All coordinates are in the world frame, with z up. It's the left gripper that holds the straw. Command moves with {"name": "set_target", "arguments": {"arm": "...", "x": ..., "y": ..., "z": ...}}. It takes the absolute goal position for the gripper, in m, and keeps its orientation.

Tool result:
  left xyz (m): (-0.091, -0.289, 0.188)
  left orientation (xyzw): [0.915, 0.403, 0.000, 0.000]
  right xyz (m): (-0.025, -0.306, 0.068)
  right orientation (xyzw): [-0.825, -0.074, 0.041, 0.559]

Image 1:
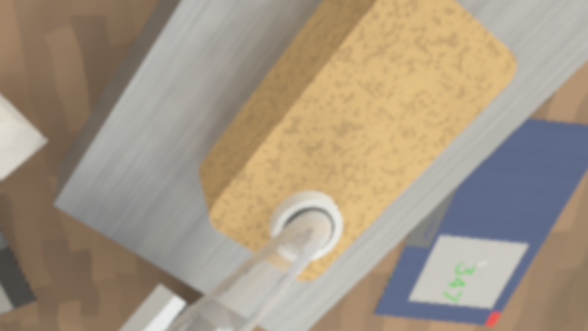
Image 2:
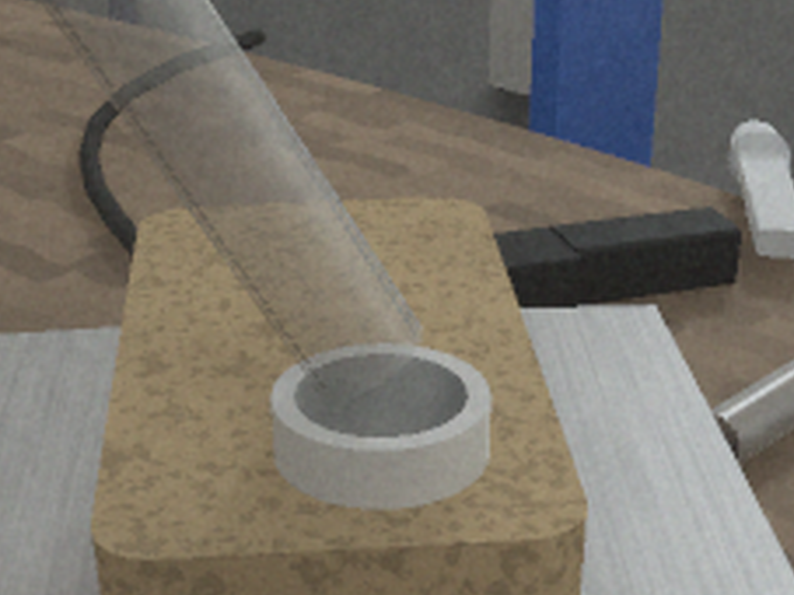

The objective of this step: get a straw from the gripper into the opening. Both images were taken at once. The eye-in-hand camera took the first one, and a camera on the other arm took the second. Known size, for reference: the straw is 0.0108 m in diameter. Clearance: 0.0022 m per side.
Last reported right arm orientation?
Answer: [-0.825, -0.074, 0.041, 0.559]
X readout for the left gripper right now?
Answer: -0.091
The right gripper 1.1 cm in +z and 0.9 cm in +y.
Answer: {"name": "set_target", "arguments": {"arm": "right", "x": -0.025, "y": -0.297, "z": 0.079}}
